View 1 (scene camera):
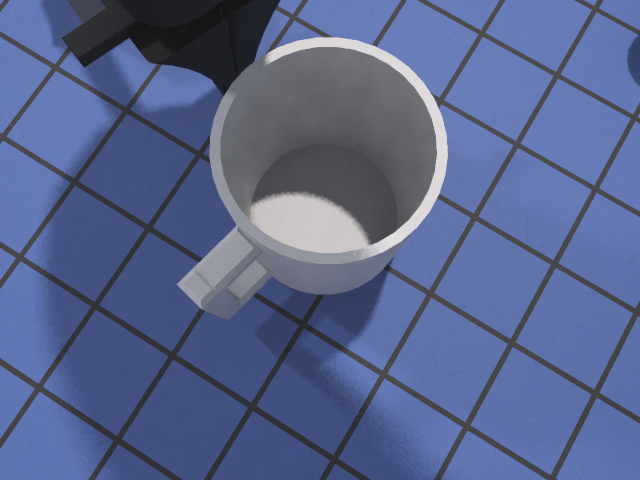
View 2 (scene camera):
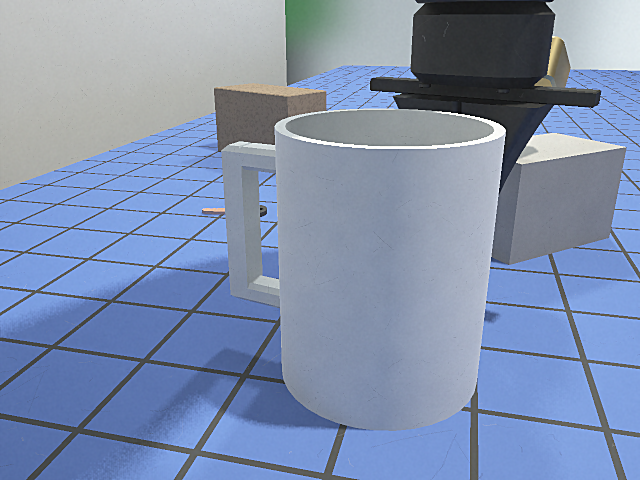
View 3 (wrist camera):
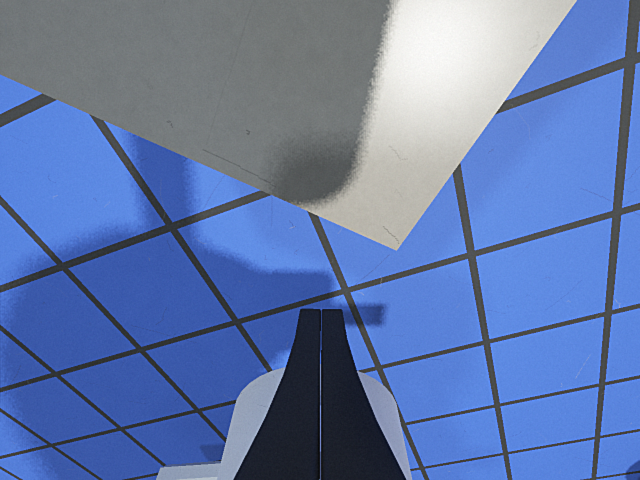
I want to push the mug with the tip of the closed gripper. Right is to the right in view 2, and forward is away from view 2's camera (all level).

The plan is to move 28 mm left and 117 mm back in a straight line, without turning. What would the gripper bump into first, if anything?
The mug
